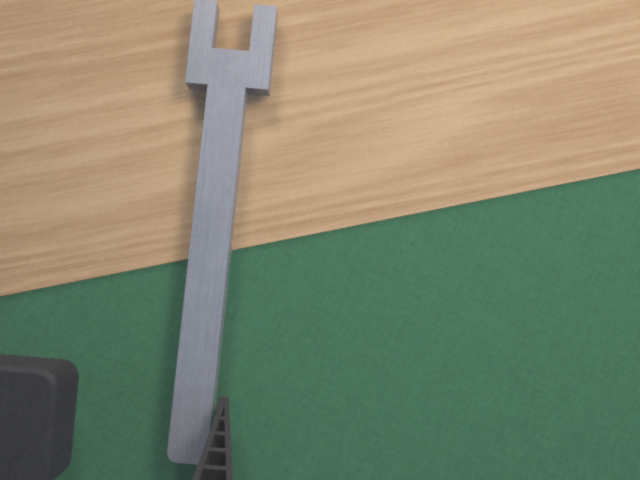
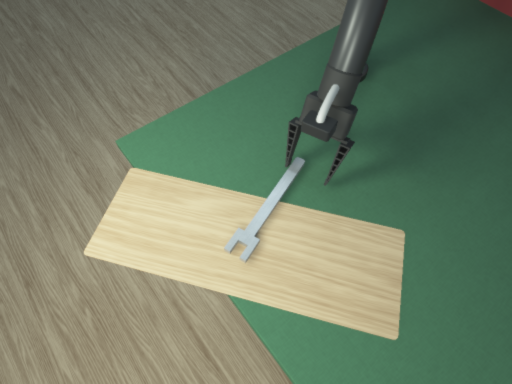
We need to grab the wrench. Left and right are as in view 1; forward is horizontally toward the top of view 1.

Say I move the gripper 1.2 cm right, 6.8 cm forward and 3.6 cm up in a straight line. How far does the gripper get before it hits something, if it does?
All the way
